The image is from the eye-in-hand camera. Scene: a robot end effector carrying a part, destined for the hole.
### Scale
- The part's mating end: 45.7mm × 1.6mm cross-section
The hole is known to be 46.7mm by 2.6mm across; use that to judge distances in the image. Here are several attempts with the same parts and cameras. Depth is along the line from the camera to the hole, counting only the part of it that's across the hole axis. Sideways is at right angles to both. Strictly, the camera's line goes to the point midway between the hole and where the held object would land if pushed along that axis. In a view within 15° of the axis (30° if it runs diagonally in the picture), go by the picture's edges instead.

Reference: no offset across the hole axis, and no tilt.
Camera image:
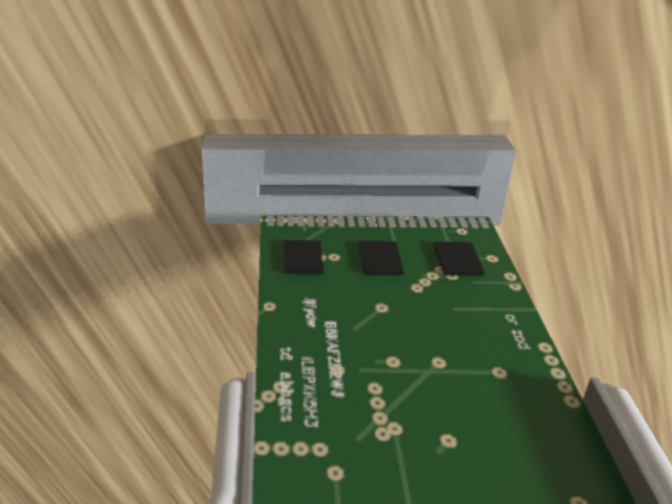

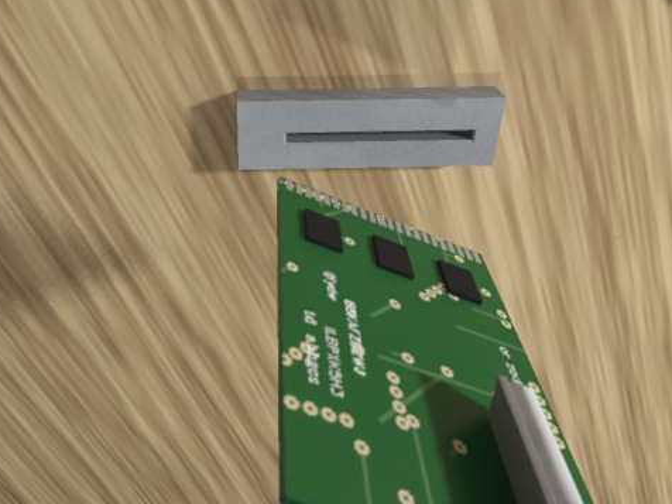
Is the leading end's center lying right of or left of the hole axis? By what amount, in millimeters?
left, 5.9 mm

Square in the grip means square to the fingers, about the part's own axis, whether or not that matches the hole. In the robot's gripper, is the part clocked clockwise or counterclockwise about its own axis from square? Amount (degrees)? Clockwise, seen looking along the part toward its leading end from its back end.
clockwise, 24 degrees
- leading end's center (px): [381, 218]
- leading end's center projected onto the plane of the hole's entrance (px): [354, 138]
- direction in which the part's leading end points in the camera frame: [0.03, -0.49, 0.87]

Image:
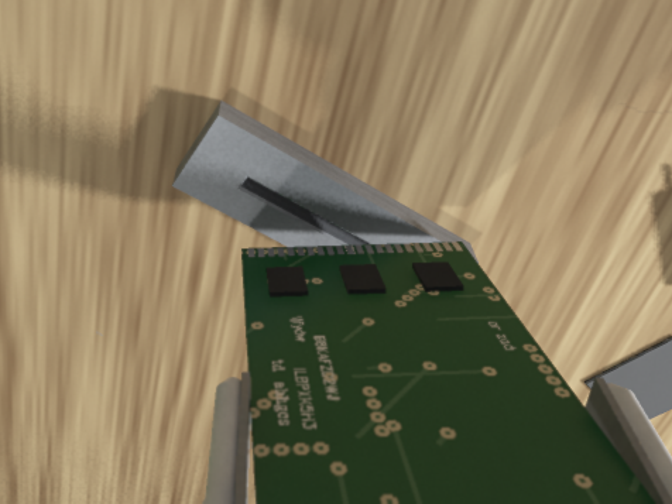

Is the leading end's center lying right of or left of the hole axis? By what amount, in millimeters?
right, 2.3 mm

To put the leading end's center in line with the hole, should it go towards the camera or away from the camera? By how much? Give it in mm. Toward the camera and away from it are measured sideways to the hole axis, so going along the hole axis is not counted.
towards, 0.9 mm

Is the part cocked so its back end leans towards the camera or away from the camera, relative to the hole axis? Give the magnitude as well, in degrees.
towards, 8 degrees

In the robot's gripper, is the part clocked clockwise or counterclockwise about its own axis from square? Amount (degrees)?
0 degrees
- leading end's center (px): [351, 247]
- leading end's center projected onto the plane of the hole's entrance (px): [349, 236]
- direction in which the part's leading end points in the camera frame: [-0.04, -0.36, 0.93]

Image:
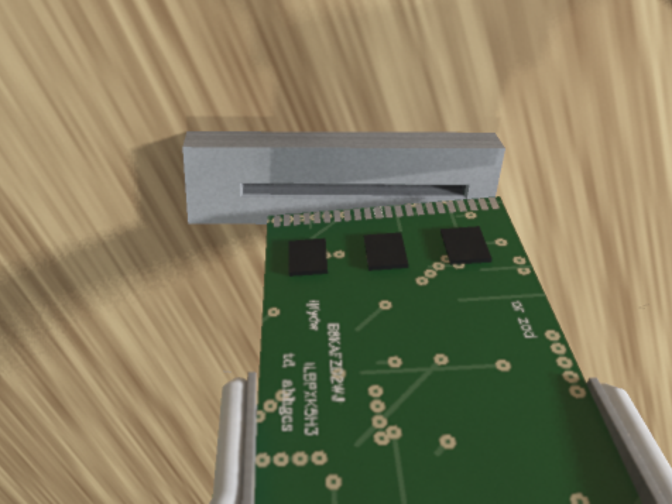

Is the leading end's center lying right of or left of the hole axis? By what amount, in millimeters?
right, 4.7 mm

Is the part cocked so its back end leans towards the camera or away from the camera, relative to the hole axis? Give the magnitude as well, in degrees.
away, 3 degrees

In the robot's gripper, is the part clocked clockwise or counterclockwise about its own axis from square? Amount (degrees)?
counterclockwise, 8 degrees
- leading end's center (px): [381, 208]
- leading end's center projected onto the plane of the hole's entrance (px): [376, 189]
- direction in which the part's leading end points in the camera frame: [0.06, -0.54, 0.84]

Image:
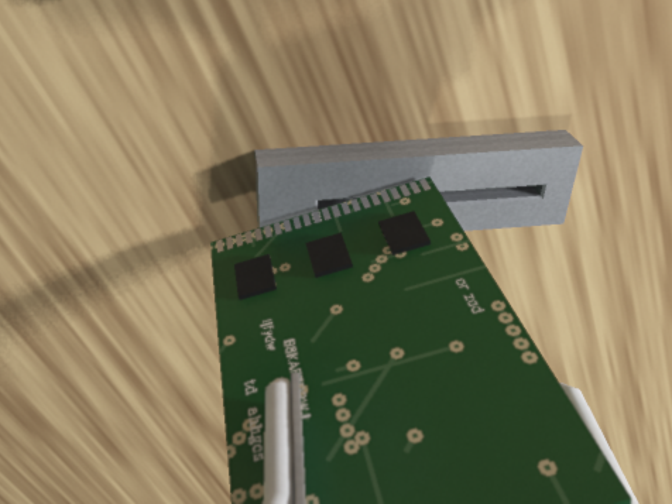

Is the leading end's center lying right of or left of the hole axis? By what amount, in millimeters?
left, 21.5 mm

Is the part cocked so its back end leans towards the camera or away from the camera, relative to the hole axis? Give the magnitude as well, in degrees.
away, 3 degrees

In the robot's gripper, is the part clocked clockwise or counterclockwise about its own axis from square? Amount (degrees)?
counterclockwise, 16 degrees
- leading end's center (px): [319, 212]
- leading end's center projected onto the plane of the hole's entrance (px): [317, 207]
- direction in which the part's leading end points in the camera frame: [-0.10, -0.52, 0.85]

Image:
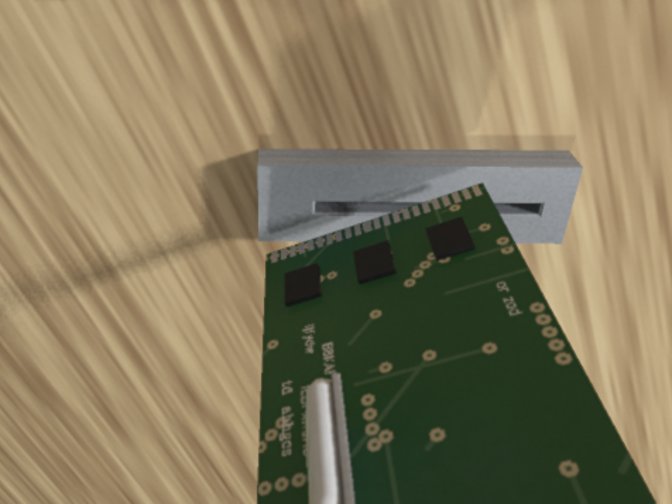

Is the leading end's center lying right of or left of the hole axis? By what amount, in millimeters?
left, 11.6 mm

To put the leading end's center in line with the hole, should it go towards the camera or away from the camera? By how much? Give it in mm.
away, 4.3 mm

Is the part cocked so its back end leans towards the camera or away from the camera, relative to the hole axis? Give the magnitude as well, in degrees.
towards, 1 degree

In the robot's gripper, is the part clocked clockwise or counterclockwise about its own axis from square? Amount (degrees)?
counterclockwise, 23 degrees
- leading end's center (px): [371, 222]
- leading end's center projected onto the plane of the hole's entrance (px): [367, 207]
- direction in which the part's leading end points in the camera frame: [0.04, -0.48, 0.88]

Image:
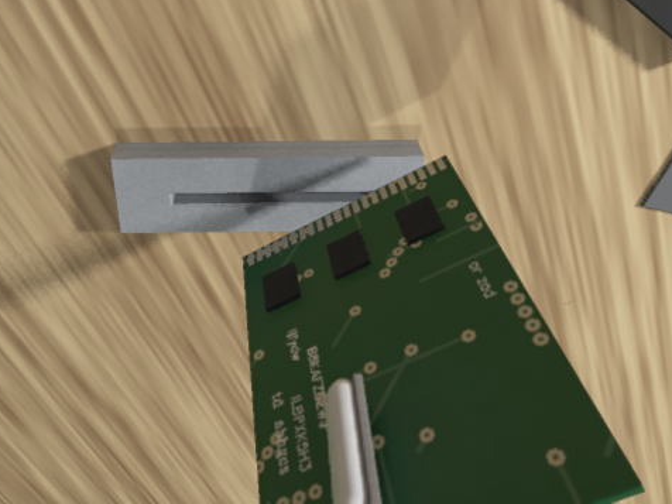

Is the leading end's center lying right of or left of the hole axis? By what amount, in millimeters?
right, 12.1 mm

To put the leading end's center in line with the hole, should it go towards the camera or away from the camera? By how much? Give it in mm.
away, 1.5 mm

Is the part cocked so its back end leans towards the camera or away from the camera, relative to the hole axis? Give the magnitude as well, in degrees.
away, 2 degrees

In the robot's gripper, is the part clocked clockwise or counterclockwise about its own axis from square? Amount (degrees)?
counterclockwise, 30 degrees
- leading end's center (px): [341, 210]
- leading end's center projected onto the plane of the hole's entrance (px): [336, 185]
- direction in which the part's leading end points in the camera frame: [-0.05, -0.53, 0.84]
